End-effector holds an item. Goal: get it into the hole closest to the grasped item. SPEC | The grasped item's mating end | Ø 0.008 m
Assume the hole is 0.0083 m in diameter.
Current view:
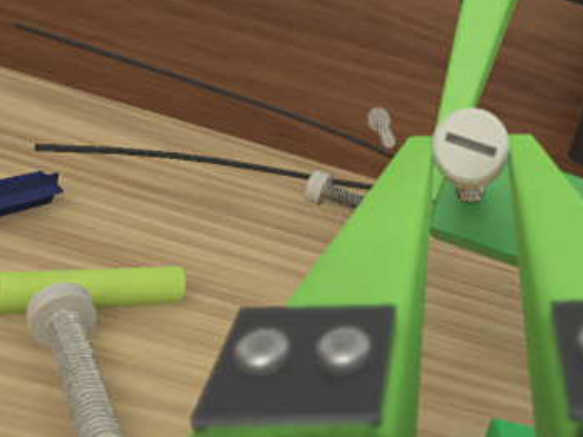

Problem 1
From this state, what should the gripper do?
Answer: It's lined up and straight, so guide it straight in.
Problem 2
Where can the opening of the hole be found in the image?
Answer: [470, 188]
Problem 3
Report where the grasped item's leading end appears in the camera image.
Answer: [470, 187]
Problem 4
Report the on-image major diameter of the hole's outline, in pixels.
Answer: 30 px
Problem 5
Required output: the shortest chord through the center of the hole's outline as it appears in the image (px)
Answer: 30 px
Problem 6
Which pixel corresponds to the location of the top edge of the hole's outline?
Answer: [470, 173]
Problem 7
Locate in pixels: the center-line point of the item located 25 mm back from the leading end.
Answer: [470, 172]
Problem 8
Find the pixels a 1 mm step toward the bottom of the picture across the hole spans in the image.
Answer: 3.6
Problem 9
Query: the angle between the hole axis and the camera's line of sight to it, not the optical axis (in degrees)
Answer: 8.2°
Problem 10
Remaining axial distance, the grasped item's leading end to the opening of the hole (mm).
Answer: Unclear from nearly end-on: probably 0 to 5 mm. A look from the side would help.
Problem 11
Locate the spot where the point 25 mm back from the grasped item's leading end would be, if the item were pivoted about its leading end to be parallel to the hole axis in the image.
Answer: [470, 172]
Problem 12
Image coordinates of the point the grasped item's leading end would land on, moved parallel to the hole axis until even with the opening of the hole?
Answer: [470, 188]
